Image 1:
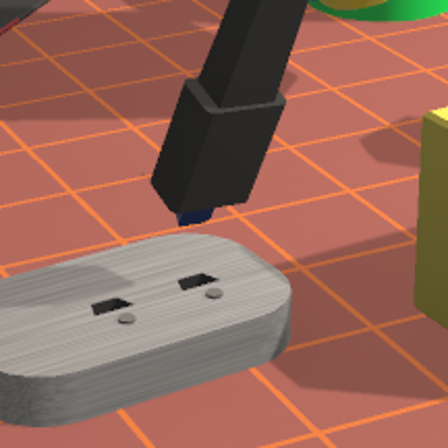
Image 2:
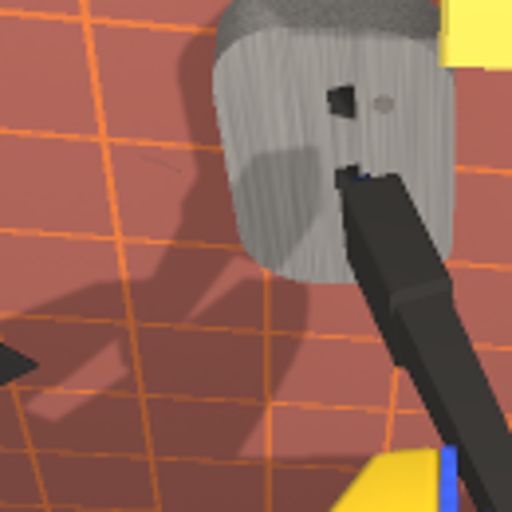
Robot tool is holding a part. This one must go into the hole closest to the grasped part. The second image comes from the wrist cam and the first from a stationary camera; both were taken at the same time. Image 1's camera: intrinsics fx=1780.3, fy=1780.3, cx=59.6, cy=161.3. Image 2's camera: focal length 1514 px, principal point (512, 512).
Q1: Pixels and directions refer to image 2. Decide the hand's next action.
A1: Swing the part's tail end 19.8° to the left and 9.0° further from the camera, pivoting on its tip. Shift the part 2 mm to the left and 2 mm nearer to the camera. Then slide it straight in.
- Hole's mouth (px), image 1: (195, 280)
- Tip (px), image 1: (188, 220)
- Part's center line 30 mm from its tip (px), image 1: (267, 6)
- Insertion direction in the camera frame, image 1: [0.04, 0.91, 0.40]
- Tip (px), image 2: (358, 188)
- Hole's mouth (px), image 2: (341, 102)
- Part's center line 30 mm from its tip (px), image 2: (466, 415)
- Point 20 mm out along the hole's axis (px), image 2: (332, 264)
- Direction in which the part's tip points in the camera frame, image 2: [-0.37, -0.77, 0.53]
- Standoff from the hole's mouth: 9 mm
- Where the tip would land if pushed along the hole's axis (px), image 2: (362, 117)
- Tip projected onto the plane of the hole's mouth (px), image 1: (189, 291)
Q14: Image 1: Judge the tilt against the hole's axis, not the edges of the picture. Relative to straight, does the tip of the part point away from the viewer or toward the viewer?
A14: away
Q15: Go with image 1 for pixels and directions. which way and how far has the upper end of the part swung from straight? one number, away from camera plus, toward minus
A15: -14.4°
